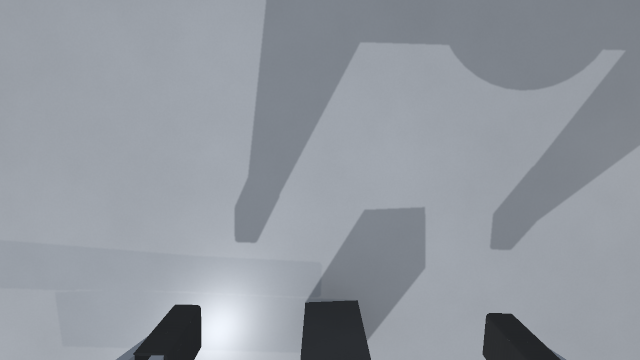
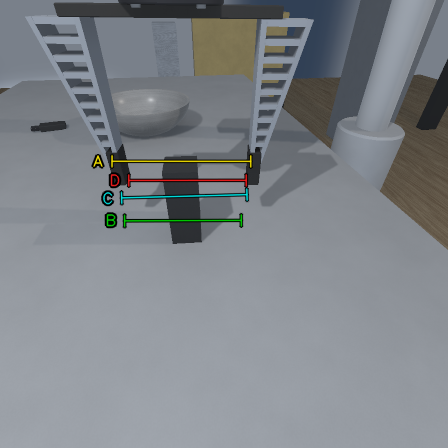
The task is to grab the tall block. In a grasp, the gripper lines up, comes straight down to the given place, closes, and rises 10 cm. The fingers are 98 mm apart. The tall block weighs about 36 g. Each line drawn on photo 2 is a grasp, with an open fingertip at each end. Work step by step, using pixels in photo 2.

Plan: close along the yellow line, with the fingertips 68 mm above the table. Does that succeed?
Open fingertips: (112, 161) and (250, 161)
Way in: clear.
Between the pads: nothing. They close 2 mm short of it.
Answer: No
